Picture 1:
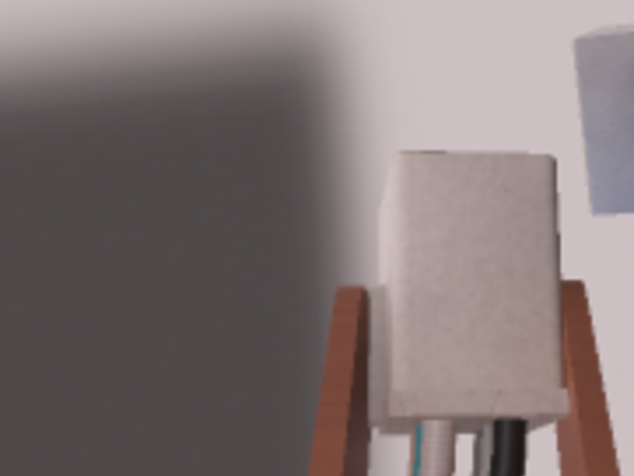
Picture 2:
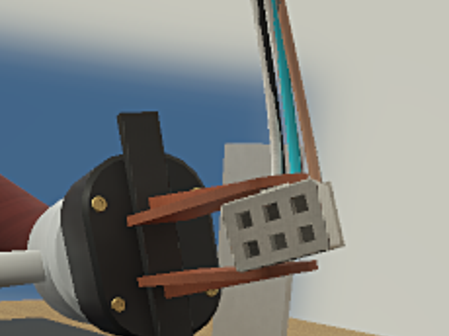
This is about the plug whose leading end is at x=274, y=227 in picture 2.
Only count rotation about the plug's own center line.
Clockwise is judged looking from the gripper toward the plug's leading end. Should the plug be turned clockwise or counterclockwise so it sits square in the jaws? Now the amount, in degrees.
Counterclockwise, 7 deg
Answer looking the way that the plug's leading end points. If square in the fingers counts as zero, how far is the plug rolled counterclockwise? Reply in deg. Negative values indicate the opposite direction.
-7
